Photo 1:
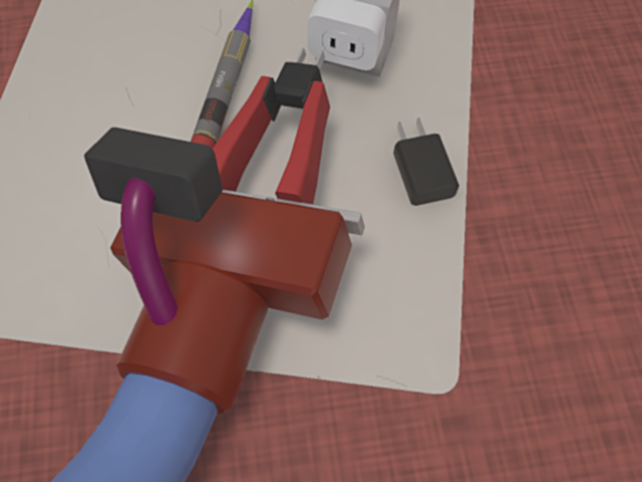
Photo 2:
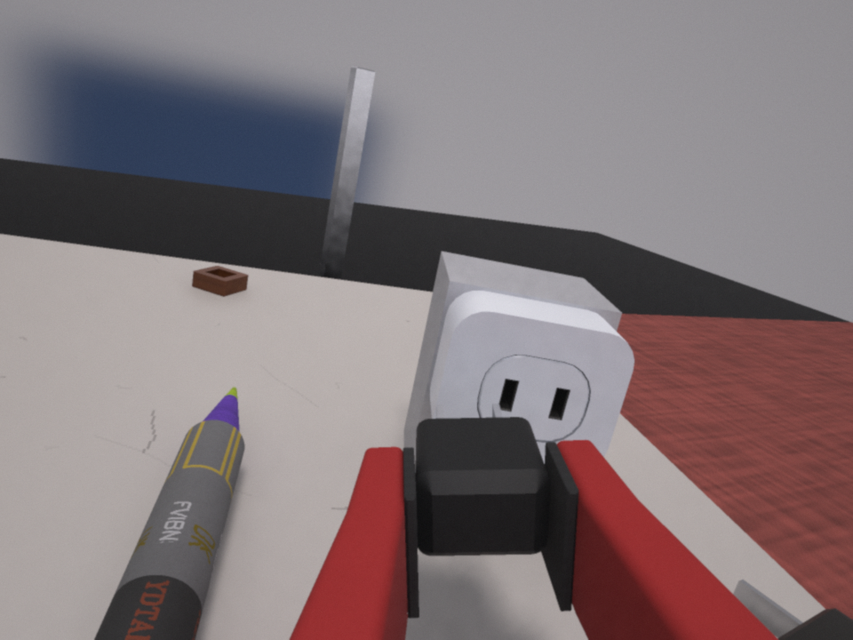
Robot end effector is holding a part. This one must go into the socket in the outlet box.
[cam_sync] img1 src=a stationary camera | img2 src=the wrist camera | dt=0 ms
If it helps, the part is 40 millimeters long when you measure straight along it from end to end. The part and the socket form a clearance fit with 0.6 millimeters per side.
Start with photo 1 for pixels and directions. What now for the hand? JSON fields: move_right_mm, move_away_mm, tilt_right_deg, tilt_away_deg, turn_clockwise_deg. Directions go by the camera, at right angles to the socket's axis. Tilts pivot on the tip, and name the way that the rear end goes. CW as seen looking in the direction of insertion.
{"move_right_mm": 14.9, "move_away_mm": -7.5, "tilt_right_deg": 2, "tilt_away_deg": 0, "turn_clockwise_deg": 12}
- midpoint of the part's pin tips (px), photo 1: [313, 51]
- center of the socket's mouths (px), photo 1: [342, 45]
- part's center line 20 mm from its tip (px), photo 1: [302, 75]
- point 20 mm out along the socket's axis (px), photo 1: [333, 69]
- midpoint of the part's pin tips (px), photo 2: [467, 416]
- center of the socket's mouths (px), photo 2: [533, 399]
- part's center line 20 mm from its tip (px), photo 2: [474, 461]
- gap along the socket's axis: 7 mm
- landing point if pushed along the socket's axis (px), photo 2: [464, 402]
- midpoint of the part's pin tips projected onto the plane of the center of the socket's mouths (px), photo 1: [317, 43]
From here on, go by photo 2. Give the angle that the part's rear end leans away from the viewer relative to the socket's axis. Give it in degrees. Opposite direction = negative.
-1
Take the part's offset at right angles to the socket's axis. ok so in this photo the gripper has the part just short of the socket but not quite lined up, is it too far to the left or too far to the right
too far to the left
